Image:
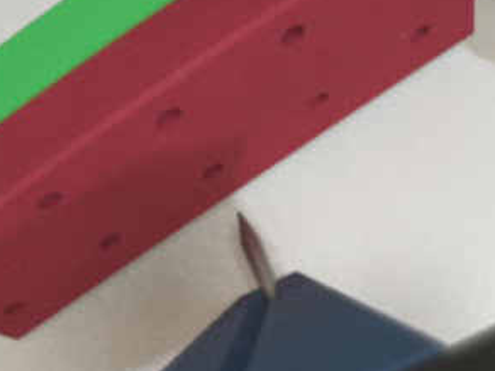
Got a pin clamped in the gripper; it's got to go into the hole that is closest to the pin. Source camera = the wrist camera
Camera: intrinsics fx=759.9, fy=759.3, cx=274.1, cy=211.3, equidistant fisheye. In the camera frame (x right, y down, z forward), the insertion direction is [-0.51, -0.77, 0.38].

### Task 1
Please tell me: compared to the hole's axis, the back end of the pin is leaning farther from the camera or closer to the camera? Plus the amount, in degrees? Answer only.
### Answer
4 deg farther

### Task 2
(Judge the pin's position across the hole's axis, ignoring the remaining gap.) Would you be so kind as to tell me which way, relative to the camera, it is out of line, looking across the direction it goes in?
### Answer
Away from the camera
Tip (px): [238, 211]
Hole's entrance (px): [213, 171]
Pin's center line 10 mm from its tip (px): [255, 251]
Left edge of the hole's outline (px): [202, 178]
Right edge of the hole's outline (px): [223, 165]
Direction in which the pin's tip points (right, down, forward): [-0.38, -0.87, 0.33]
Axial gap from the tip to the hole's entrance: 0.0079 m
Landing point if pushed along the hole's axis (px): [221, 185]
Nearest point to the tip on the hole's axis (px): [230, 199]
